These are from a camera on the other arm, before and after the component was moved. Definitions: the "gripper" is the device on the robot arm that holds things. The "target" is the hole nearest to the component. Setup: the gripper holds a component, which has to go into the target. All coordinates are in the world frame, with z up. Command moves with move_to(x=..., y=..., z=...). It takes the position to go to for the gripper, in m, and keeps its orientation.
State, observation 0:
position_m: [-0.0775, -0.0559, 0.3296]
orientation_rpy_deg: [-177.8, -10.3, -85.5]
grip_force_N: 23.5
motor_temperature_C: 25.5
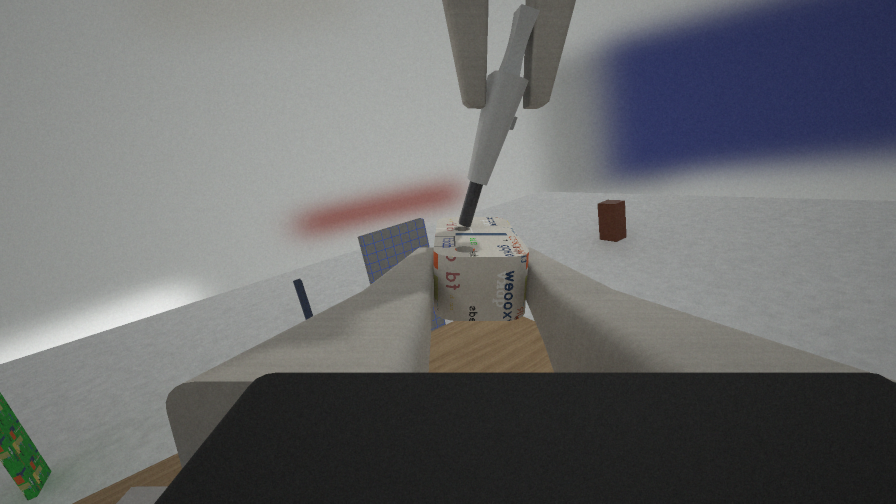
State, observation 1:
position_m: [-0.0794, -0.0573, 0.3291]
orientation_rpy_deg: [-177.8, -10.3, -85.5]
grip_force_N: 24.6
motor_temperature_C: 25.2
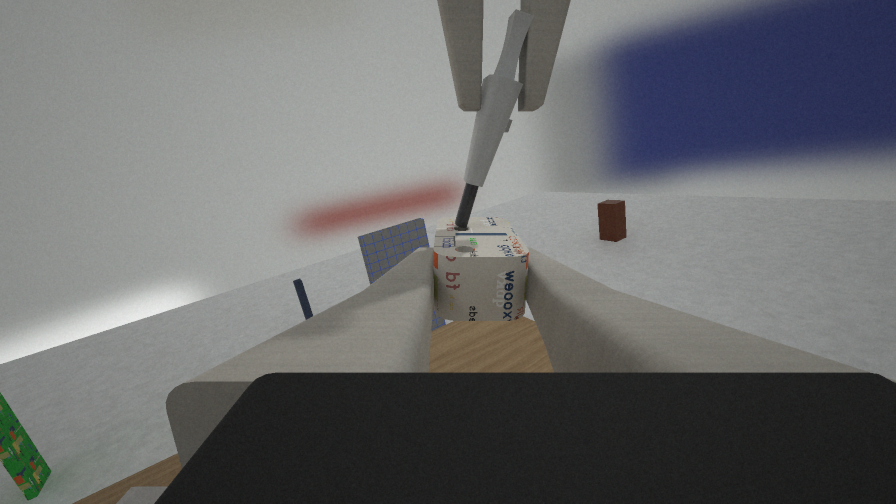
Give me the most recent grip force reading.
24.6 N

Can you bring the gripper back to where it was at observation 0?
move_to(x=-0.0775, y=-0.0559, z=0.3296)

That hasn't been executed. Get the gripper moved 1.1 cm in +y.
move_to(x=-0.0794, y=-0.0463, z=0.3291)
